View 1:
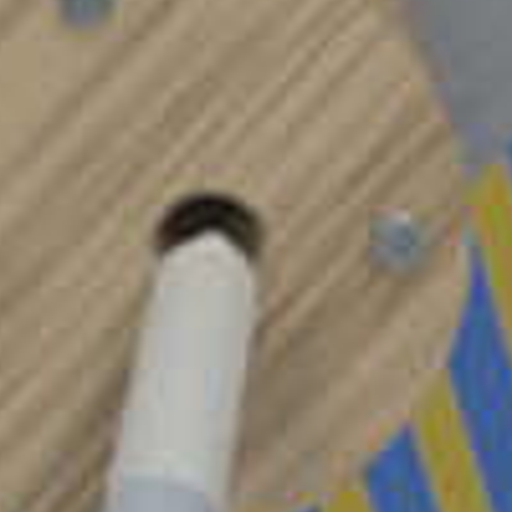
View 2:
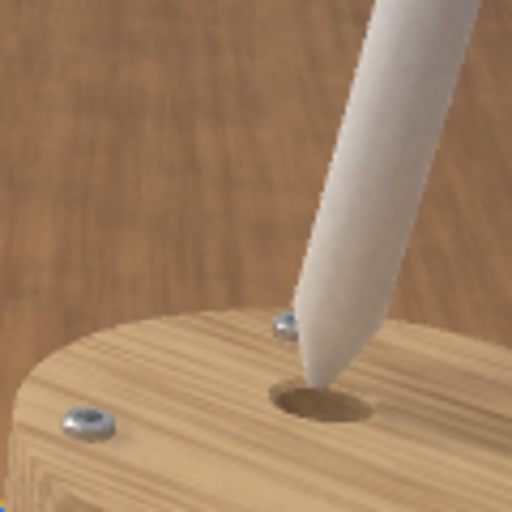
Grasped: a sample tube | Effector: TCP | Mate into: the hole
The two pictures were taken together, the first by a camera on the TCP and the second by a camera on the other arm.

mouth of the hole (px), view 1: [209, 246]
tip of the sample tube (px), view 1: [214, 244]
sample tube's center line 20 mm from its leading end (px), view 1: [195, 342]
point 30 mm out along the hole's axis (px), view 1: [217, 376]
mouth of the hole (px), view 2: [324, 399]
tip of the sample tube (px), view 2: [317, 383]
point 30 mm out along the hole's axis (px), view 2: [369, 138]
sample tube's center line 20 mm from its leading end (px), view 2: [364, 221]
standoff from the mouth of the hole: 1.7 mm
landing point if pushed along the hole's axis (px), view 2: [315, 397]
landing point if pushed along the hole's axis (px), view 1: [213, 237]
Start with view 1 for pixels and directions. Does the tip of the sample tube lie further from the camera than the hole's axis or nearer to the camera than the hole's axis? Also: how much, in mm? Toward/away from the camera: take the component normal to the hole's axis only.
1.0 mm nearer
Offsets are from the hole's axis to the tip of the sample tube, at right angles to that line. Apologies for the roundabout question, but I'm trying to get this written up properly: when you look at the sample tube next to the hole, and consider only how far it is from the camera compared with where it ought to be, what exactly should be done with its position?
Move it farther from the camera
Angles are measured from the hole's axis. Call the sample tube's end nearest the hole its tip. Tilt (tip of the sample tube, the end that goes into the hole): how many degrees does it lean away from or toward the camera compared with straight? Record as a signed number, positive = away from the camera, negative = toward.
-4°
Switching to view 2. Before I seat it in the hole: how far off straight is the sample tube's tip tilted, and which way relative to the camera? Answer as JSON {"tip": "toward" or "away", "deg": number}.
{"tip": "away", "deg": 6}
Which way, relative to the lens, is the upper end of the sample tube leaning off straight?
Toward the lens
